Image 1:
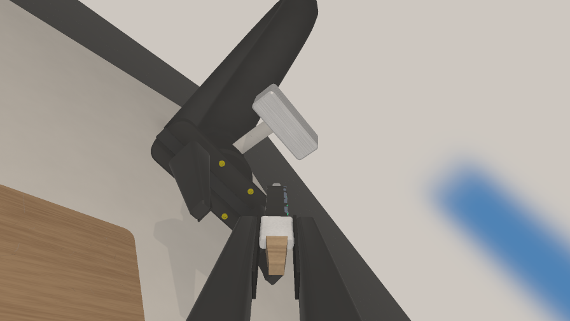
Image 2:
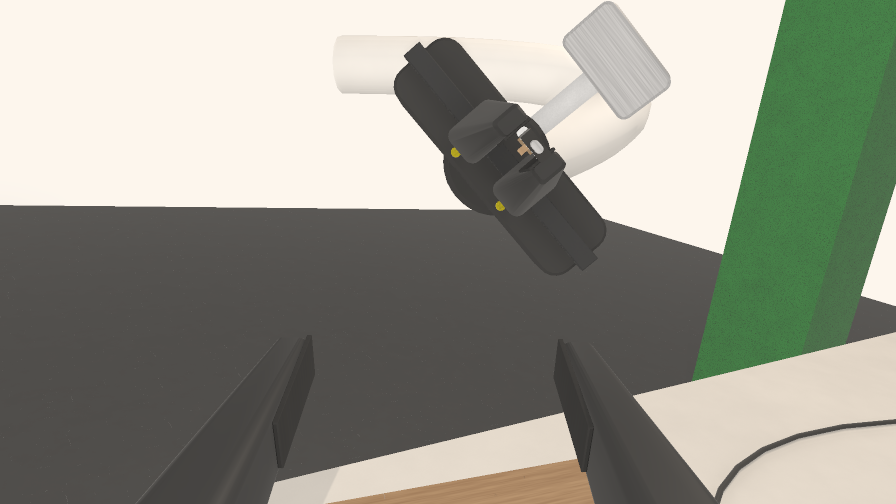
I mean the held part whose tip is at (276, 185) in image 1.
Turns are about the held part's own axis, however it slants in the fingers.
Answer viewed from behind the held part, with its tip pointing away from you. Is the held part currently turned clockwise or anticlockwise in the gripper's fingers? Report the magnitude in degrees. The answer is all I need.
1° clockwise
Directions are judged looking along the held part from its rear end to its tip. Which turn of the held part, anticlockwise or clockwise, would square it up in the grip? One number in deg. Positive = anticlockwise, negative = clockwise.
+1
